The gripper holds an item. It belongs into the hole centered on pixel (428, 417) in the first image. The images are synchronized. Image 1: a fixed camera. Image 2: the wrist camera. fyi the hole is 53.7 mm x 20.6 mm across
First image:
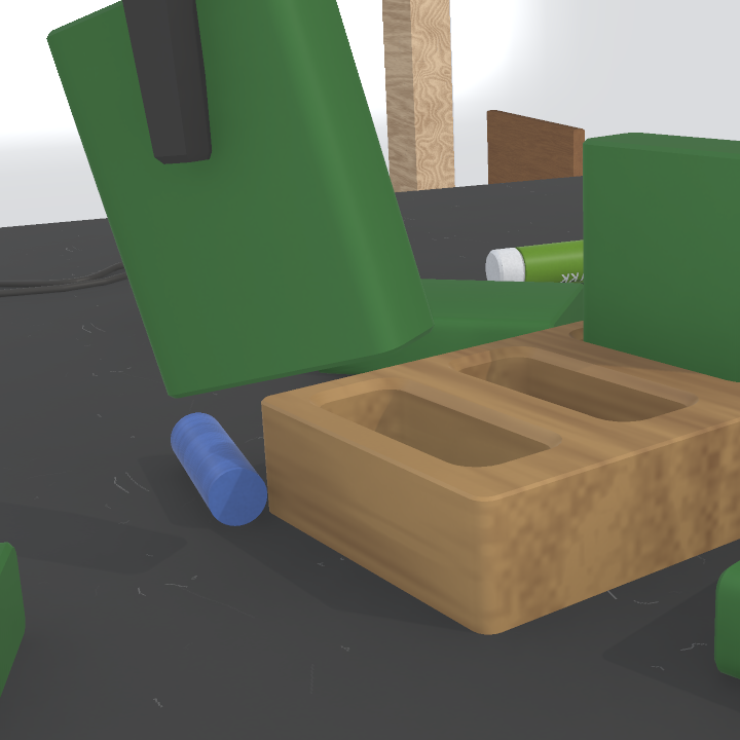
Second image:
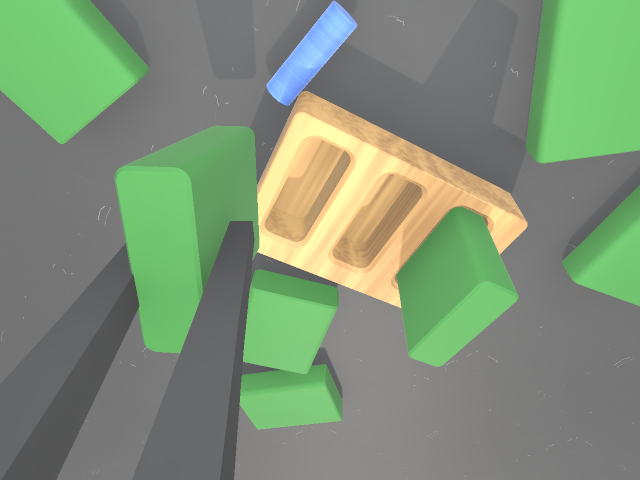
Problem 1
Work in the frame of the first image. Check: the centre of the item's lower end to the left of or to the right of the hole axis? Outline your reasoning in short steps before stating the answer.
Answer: Leading end at [298, 365], hole at [428, 417]
Gap along the axis ≈ 16.5 mm
Pushed straight in, it lands at [304, 452]
Its miss has a component of 125.3 px left
Scale that way ≈ 5.33 px/mm
Offset = 125.3 / 5.33 = 23.5 mm
=> left
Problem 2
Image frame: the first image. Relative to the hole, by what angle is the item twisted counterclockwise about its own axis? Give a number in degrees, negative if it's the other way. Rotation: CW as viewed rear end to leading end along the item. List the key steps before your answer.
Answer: Across its leading end, its midline runs from [194, 386] to [414, 341]
Matched to the hole, that would run from [237, 367] to [370, 363]
So it's rolled about 26° counterclockwise
=> 26
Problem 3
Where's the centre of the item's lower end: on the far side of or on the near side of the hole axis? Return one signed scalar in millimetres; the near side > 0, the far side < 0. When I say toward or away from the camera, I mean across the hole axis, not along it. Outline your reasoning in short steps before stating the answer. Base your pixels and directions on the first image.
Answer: The first image: leading end at [298, 365], hole at [428, 417]
The second image: leading end at [235, 192], hole at [304, 197]
Let g be the gap along the axis, d the offset away from the first image's camera, and s the offset to the right in the first image
s ≈ -23.5 mm
In the first image it looks 10.1 mm out along the axis: 0.95 g + 0.32 d + 0.02 s = 10.1
In the second image it looks -27.2 mm across the axis (right is positive): 0.79 d + 0.62 s = -27.2
Solving: g = 16.5 mm, d = -16.0 mm
=> 16.0
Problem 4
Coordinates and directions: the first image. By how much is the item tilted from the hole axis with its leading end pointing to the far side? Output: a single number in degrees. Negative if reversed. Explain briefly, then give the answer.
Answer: If it were straight, the item would be seen about 74° from end-on
It's seen about 81° from end-on
Its rear end leans 81 - 74 = 7° to the far side, so its leading end points to the near side
=> -7
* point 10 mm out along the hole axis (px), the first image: [426, 368]
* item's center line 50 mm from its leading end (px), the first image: [209, 91]
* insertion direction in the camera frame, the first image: [0.05, 0.96, 0.28]
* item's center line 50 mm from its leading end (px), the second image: [190, 241]
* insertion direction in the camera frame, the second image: [0.04, -0.62, 0.79]
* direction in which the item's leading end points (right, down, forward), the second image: [0.07, -0.39, 0.92]
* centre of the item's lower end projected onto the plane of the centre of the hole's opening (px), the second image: [243, 171]
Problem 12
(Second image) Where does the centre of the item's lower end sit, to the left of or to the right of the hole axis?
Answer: left
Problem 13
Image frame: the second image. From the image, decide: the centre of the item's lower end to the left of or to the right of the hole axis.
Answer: left
